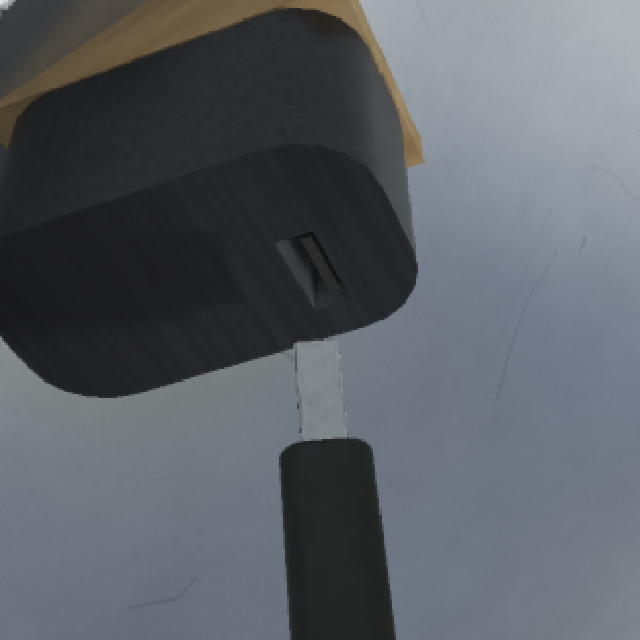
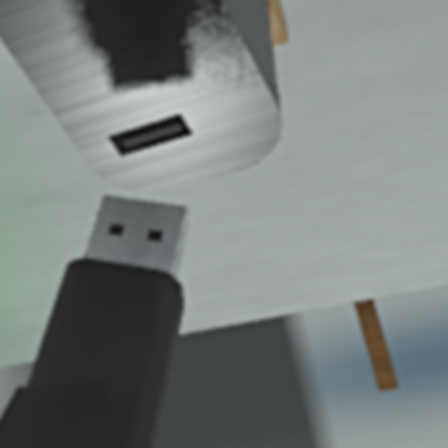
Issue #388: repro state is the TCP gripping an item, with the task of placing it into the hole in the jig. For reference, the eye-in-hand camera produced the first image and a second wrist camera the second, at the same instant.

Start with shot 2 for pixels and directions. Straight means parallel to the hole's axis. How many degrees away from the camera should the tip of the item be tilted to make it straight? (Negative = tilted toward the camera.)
5°
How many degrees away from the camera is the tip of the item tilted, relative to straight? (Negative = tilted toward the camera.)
-5°
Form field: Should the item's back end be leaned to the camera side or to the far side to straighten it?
The back end should be leaned 5° to the camera side.
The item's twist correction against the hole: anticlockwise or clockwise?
The twist correction is anticlockwise.
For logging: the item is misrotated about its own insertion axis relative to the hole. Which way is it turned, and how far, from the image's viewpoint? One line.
clockwise 21 degrees
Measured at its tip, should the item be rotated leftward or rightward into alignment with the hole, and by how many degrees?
Leftward, 10°
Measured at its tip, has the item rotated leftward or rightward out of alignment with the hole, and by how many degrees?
Rightward, 10°
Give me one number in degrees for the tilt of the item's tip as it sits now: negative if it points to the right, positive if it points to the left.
-10°
